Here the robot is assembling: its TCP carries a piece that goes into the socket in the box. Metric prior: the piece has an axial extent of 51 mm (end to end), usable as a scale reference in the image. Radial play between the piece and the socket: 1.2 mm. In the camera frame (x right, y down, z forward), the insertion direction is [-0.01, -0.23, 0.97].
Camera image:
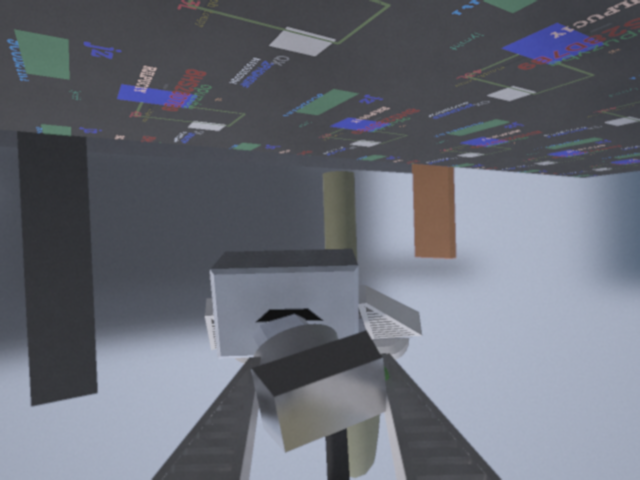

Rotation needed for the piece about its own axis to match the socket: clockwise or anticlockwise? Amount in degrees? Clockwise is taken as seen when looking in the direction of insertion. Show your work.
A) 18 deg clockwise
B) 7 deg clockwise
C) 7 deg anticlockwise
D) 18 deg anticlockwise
Across its tip, its midline runs from (253, 330) to (301, 315)
Matched to the socket, that would run from (253, 327) to (301, 318)
So it's rolled about 7° anticlockwise
Final answer: B

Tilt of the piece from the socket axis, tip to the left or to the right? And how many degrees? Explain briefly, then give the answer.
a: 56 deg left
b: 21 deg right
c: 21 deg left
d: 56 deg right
Tip at (277, 322)
50 mm back along its center line: (333, 402)
If it were straight, that would be at (259, 409)
The difference has a component of 72.0 px to the right
At about 4.09 px/mm, that's 72.0 / 4.09 = 17.6 mm
Its back end leans asin(17.6 / 50) = 21° that way, so its tip points to the left
Final answer: c

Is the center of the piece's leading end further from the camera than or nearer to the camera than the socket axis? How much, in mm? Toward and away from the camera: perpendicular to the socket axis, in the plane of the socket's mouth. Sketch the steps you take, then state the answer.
Tip at (277, 322), socket at (289, 315)
Gap along the axis ≈ 5.0 mm
Pushed straight in, it lands at (279, 317)
Its miss has a component of 3.8 px further from the camera
Scale that way ≈ 2.52 px/mm
Offset = 3.8 / 2.52 = 1.5 mm
Final answer: 1.5 mm further
